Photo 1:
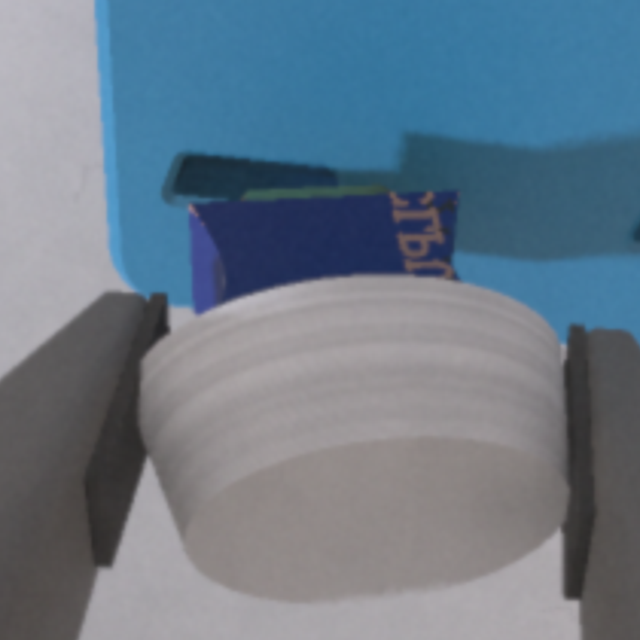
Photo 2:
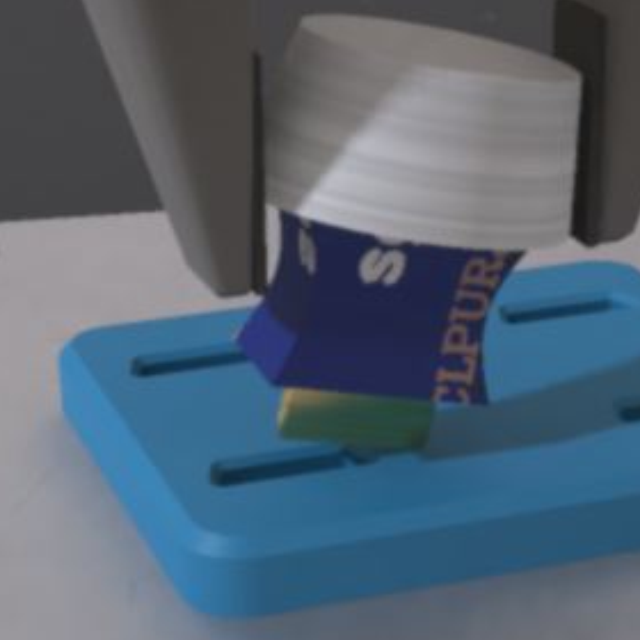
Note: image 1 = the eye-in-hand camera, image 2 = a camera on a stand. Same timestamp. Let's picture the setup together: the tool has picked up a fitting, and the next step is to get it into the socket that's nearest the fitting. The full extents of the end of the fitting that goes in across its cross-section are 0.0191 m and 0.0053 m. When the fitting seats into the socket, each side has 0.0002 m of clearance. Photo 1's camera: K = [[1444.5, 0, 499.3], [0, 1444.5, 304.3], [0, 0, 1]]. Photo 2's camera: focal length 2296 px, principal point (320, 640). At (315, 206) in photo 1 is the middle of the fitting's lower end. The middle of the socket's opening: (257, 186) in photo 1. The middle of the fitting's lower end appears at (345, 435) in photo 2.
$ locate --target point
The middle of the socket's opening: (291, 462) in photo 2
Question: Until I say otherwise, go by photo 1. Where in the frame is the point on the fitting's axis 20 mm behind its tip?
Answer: (340, 323)

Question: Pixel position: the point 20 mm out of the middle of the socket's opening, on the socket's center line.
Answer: (227, 291)

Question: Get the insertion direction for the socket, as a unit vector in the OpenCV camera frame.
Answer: [0.02, -0.59, 0.81]

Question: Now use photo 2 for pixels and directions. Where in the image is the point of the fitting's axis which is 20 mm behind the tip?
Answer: (385, 277)

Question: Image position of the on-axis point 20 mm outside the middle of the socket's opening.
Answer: (286, 302)

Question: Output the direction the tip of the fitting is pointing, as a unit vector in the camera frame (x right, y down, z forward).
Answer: [-0.23, 0.87, 0.44]

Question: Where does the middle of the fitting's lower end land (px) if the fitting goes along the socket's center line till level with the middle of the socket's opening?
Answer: (345, 454)

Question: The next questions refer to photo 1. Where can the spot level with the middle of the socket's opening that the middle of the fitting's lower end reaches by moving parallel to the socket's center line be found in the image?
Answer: (318, 194)

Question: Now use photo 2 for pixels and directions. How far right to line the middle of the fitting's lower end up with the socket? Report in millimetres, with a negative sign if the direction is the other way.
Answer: -6

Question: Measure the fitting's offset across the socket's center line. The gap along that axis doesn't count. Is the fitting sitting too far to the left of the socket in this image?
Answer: No

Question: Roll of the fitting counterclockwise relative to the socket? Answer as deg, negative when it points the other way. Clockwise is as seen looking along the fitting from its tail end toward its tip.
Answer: 1

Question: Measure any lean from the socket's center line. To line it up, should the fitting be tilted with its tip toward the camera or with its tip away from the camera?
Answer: Tilt it 2° with its tip away from the camera.

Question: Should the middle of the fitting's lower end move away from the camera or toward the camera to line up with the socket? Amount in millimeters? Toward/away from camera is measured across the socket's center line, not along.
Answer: Toward, 2 mm

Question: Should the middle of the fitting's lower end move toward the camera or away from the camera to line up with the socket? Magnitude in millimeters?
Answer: Toward, 2 mm
